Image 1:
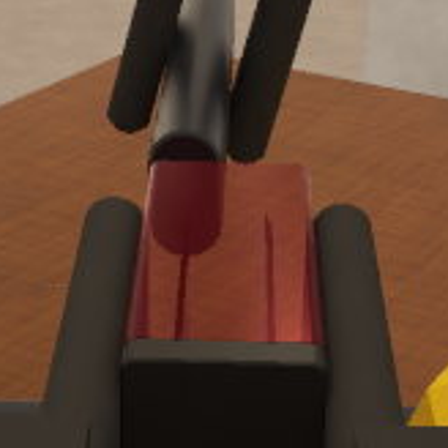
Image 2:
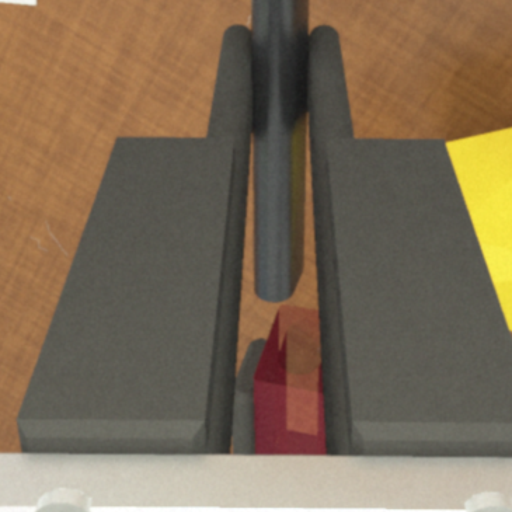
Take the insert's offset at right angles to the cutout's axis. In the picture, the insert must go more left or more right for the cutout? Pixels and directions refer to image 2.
More right
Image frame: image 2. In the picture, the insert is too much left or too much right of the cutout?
Too much left
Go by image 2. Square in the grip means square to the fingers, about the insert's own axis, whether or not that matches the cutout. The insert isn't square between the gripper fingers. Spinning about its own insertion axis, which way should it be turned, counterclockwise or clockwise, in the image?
counterclockwise
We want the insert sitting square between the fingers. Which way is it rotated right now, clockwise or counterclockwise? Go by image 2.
Right now it's rotated clockwise, by 16°.
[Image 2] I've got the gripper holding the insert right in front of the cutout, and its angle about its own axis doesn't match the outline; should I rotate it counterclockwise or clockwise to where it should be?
Rotate it 2° counterclockwise.
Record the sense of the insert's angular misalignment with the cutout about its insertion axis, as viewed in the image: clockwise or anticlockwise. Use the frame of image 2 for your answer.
clockwise
